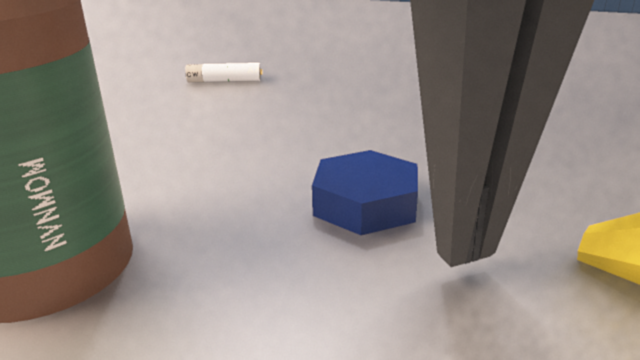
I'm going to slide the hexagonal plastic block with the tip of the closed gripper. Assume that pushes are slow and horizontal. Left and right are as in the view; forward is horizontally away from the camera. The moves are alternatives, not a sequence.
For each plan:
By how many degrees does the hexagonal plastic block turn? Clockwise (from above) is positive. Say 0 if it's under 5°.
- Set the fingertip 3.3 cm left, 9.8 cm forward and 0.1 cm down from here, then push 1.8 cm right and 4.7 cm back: 18
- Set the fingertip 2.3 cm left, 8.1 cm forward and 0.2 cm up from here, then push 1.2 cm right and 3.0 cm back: 26
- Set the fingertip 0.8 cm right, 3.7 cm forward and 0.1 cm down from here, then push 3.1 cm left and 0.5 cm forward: 0
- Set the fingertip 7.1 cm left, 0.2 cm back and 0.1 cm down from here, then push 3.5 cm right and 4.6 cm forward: 33
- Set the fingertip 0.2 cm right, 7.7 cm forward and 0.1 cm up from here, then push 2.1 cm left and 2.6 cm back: 0
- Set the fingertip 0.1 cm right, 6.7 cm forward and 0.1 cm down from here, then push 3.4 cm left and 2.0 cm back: -41
